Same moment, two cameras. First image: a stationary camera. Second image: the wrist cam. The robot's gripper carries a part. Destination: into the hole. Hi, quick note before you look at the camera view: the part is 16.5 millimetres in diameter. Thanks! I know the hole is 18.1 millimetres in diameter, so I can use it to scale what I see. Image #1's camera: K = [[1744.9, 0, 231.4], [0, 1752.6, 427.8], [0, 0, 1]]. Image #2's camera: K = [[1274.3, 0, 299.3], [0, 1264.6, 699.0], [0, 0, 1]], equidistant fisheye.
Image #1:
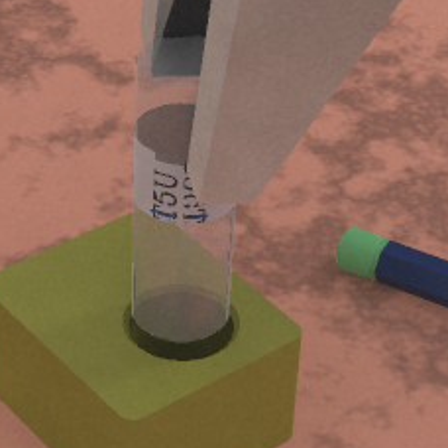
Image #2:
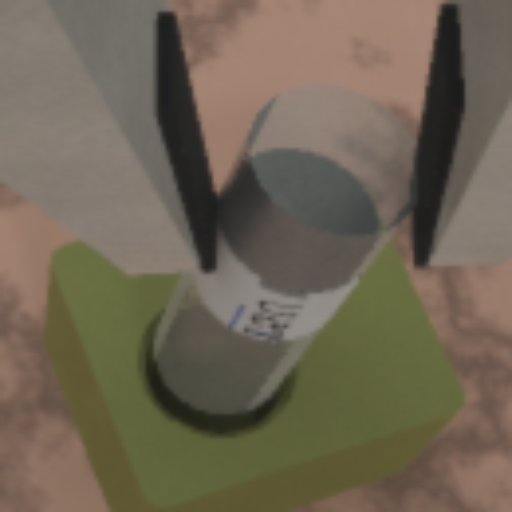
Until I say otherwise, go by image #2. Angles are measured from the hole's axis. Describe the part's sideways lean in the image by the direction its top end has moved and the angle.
Right, 3.6°

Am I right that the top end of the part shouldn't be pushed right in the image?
Yes

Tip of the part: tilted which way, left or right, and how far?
3.6° to the left
